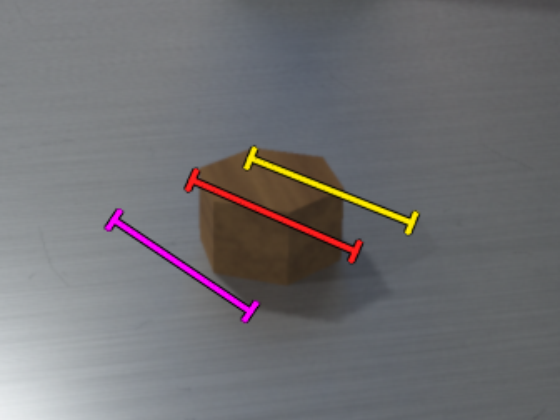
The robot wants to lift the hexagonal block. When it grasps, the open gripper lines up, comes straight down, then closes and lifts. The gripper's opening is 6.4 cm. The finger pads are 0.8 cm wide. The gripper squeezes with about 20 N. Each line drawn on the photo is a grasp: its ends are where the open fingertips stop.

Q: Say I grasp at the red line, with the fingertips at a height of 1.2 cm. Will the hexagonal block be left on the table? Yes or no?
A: No
